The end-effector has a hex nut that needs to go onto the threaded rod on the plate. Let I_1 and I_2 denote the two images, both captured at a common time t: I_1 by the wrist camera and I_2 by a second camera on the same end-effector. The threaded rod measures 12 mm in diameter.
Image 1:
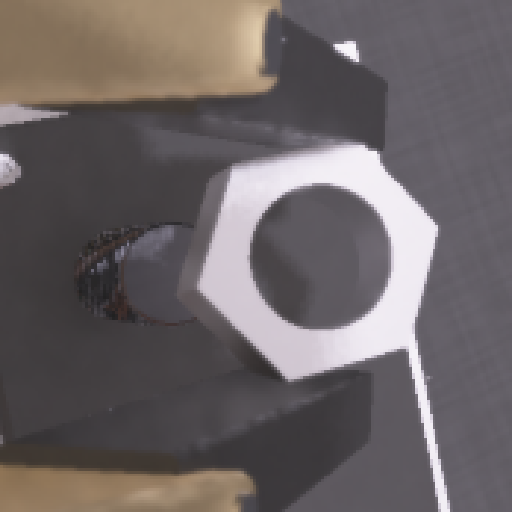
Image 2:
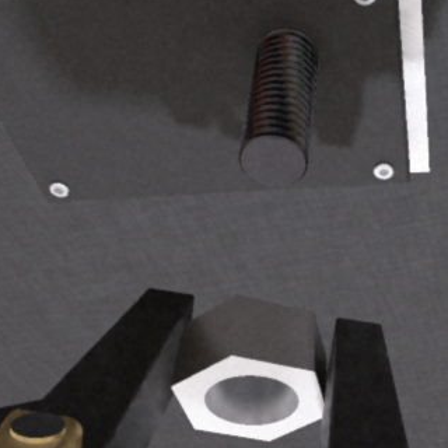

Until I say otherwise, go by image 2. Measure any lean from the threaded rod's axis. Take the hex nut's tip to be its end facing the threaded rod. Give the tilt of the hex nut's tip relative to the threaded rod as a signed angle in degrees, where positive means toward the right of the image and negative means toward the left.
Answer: -4°

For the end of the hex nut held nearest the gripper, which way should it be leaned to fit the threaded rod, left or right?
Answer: left

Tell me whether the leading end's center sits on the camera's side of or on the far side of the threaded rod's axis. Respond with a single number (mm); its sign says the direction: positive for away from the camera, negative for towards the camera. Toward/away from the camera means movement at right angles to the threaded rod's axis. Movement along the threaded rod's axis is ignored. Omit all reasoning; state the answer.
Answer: 3.4

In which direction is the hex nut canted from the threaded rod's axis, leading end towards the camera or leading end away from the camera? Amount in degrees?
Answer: away, 2°
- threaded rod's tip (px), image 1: (173, 273)
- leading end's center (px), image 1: (292, 265)
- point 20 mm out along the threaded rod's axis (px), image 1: (219, 272)
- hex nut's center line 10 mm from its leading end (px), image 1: (322, 256)
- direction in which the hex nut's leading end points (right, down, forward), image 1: [-0.46, 0.12, 0.88]
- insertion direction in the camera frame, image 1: [-0.50, 0.05, 0.87]
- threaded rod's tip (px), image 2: (273, 163)
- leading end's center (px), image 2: (255, 341)
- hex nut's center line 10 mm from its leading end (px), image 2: (252, 400)
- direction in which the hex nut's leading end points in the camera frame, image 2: [-0.03, -0.77, 0.63]
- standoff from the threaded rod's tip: 33.5 mm
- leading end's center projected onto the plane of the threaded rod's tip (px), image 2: (276, 178)
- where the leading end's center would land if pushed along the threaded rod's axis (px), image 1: (204, 267)
